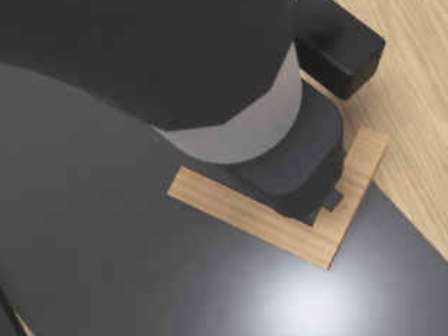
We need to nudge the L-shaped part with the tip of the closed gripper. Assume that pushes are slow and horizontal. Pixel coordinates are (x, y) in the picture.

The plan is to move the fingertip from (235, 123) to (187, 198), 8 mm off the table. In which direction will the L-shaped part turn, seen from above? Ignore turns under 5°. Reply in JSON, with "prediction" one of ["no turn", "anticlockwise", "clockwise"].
{"prediction": "anticlockwise"}

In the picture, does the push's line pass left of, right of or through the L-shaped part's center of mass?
Left of it

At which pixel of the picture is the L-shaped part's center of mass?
(294, 206)

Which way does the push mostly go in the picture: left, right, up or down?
down
